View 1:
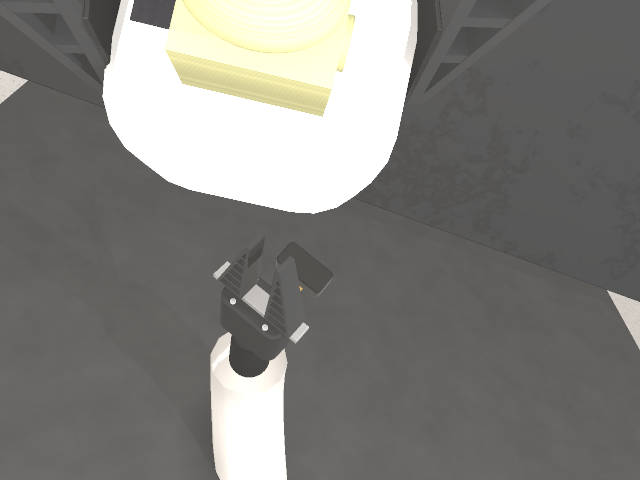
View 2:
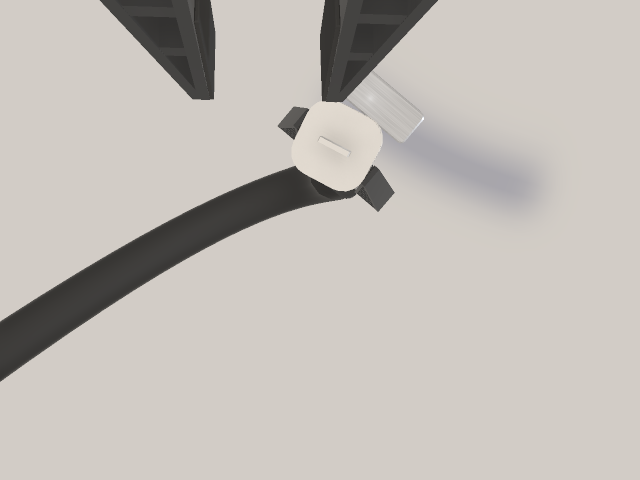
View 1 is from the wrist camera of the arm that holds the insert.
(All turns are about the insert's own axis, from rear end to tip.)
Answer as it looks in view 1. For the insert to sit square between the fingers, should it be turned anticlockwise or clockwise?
Anticlockwise
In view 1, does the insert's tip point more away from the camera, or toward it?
Away
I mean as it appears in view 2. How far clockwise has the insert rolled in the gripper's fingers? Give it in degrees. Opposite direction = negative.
-12
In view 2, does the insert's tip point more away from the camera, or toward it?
Toward
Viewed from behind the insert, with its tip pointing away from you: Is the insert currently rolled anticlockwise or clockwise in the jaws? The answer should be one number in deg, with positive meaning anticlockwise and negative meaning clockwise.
-12
